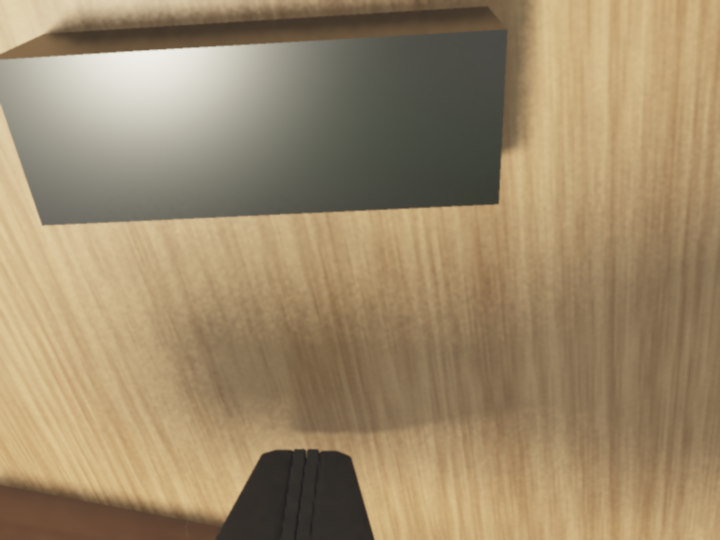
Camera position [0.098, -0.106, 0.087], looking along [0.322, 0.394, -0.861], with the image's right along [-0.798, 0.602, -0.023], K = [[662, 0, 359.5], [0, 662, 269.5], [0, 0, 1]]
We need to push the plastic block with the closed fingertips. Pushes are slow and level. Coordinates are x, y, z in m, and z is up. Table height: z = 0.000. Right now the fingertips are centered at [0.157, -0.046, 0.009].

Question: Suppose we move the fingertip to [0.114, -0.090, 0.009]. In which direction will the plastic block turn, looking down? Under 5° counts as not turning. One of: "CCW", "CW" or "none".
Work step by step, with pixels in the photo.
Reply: The push goes from [307, 461] to [348, 99].
In the photo, it goes mostly up.
The center of mass is at [264, 116].
The push's line passes right of the center of mass.
Pushing up, right of the center of mass, turns it counterclockwise.
Answer: CCW
